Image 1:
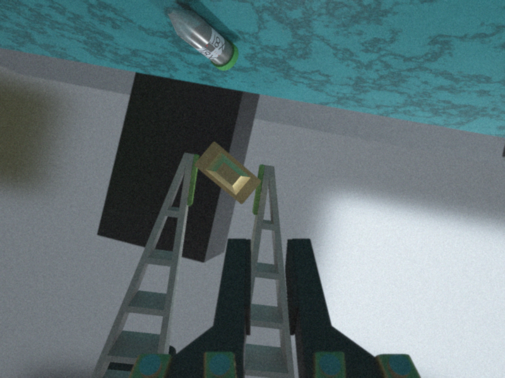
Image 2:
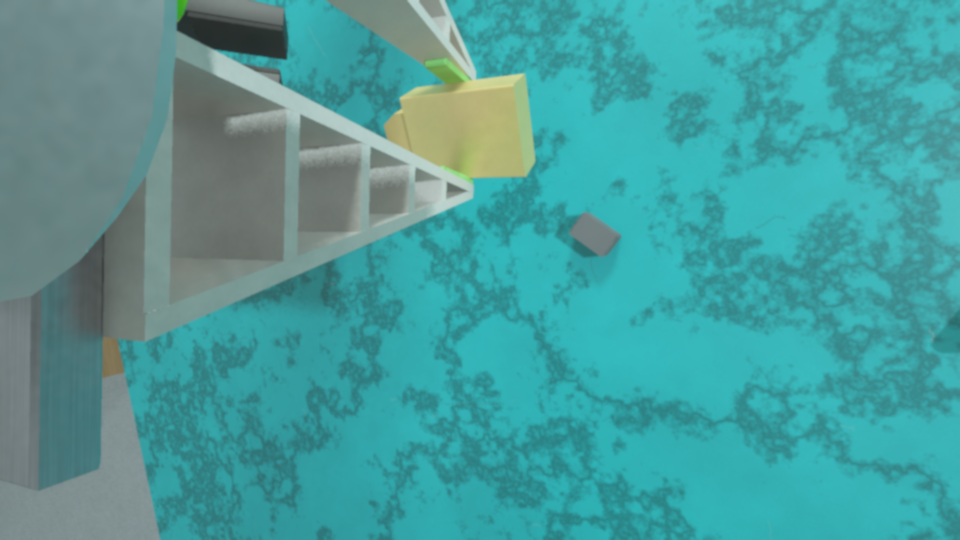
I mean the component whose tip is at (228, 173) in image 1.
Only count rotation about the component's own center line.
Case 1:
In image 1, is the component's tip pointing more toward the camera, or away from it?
Toward

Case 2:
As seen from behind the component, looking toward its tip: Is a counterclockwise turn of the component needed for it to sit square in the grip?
No

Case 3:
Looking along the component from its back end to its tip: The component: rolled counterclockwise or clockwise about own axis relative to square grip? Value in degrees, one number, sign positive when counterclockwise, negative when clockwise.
32

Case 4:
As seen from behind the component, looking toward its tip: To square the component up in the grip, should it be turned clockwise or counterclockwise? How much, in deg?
Clockwise, 32°

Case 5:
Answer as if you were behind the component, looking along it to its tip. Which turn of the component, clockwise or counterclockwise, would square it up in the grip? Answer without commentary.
Clockwise
